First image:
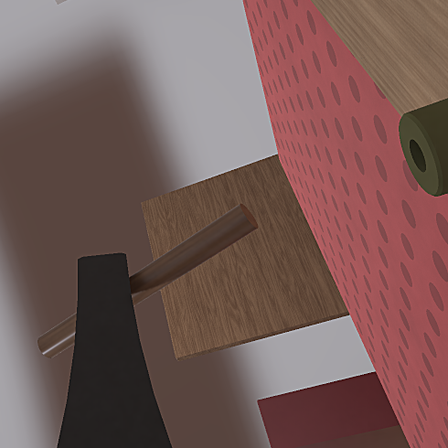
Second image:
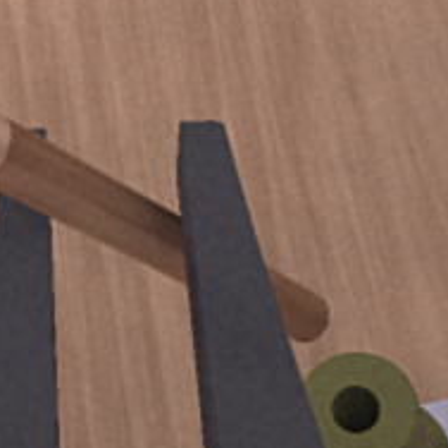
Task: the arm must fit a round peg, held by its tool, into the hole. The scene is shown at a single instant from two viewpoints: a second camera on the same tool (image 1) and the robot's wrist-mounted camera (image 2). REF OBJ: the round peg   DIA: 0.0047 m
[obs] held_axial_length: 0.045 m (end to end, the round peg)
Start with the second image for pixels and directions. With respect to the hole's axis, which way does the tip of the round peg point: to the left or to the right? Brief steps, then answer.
Tip at (305, 317)
30 mm back along its center line: (113, 214)
If it were straight, that would be at (235, 154)
The difference has a component of 136.3 px to the left
At about 13.59 px/mm, that's 136.3 / 13.59 = 10.0 mm
Its tail end leans asin(10.0 / 30) = 19° that way, so its tip points to the right
So: Right
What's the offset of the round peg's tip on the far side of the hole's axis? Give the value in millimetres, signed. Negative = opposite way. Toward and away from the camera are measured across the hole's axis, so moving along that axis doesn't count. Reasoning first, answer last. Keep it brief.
The second image: tip at (305, 317), hole at (355, 409)
The first image: tip at (249, 215), hole at (417, 155)
Let g be the gap along the axis, d the offset away from the second image's camera, and s the offset to the right in the second image
s ≈ -1.0 mm
In the second image it looks 8.7 mm out along the axis: 0.35 g + 0.94 d + 0.01 s = 8.7
In the first image it looks 23.6 mm out along the axis: 0.96 g + 0.21 d - 0.17 s = 23.6
Solving: g = 24.4 mm, d = 0.2 mm
So: +0.2
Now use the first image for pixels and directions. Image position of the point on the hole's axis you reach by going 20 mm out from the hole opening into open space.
(276, 202)
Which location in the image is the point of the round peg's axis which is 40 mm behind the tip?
(66, 334)
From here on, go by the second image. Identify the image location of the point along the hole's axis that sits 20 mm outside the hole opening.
(324, 334)
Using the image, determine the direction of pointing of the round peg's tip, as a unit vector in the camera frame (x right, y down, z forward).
[0.61, 0.41, 0.68]
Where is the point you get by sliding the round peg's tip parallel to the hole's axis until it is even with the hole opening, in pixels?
(345, 410)
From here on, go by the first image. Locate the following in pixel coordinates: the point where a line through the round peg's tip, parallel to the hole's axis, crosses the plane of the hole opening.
(417, 160)
